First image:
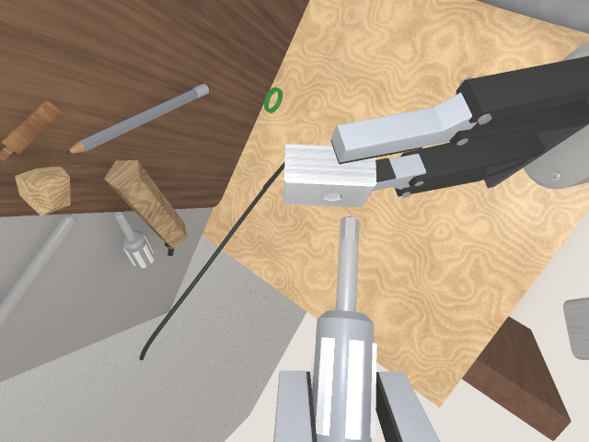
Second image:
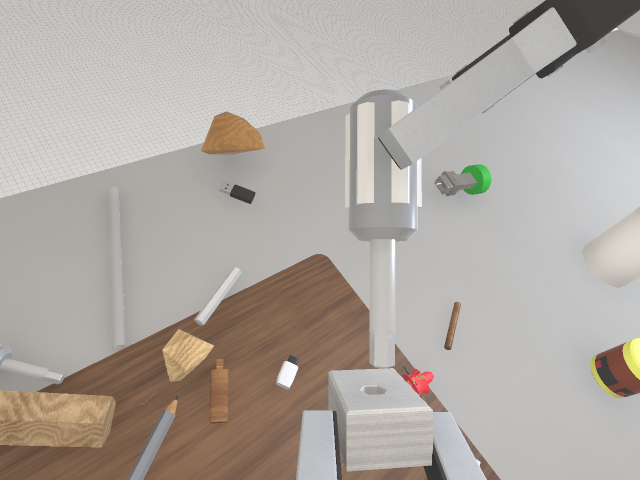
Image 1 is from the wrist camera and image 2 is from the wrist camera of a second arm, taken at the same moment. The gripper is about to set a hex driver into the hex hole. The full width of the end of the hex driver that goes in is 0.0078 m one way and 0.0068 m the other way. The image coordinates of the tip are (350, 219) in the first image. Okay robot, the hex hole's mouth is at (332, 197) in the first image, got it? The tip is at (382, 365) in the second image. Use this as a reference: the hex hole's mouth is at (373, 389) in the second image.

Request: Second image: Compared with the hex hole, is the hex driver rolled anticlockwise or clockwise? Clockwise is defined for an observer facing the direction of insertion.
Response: Clockwise

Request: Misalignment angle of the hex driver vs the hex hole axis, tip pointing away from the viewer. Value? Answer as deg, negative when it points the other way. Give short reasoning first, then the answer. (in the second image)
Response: If it were straight, the hex driver would be seen about 73° from end-on
It's seen about 77° from end-on
Its rear end leans 77 - 73 = 4° away from the viewer, so its tip points toward the viewer
Answer: -4

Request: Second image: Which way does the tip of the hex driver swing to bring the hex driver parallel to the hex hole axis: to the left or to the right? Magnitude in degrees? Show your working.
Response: Tip at (382, 365)
50 mm back along its center line: (382, 203)
If it were straight, that would be at (381, 202)
The difference has a component of 1.0 px to the right
At about 3.26 px/mm, that's 1.0 / 3.26 = 0.3 mm
Its rear end leans asin(0.3 / 50) = 0° that way
Answer: 0°

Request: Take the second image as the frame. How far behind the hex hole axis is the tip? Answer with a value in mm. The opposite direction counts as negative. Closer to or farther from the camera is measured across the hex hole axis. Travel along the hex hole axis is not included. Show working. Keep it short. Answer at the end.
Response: The second image: tip at (382, 365), hex hole at (373, 389)
The first image: tip at (350, 219), hex hole at (332, 197)
Let g be the gap along the axis, d the offset away from the second image's camera, and s the offset to the right in the second image
s ≈ 2.8 mm
In the second image it looks 7.0 mm out along the axis: 0.94 g + 0.35 d = 7.0
In the first image it looks 7.1 mm across the axis (right is positive): -0.92 d + 0.39 s = 7.1
Solving: g = 9.9 mm, d = -6.5 mm
Answer: -6.5
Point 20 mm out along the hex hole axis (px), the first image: (333, 242)
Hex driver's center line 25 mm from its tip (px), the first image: (347, 278)
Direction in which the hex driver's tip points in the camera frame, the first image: [0.10, -0.93, 0.34]
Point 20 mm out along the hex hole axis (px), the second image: (373, 327)
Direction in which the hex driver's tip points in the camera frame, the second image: [-0.01, 1.00, -0.07]
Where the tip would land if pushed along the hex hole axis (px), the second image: (382, 398)
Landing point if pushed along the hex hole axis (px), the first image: (349, 197)

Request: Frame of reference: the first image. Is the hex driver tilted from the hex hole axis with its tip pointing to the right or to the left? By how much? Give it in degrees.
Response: 4° right

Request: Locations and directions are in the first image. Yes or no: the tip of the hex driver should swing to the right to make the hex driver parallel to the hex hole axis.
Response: No

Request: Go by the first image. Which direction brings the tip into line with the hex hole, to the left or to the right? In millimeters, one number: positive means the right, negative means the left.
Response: -7.1

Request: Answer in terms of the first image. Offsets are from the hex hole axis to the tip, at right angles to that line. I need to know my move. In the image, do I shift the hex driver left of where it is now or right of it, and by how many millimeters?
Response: Left of it, 7.1 mm
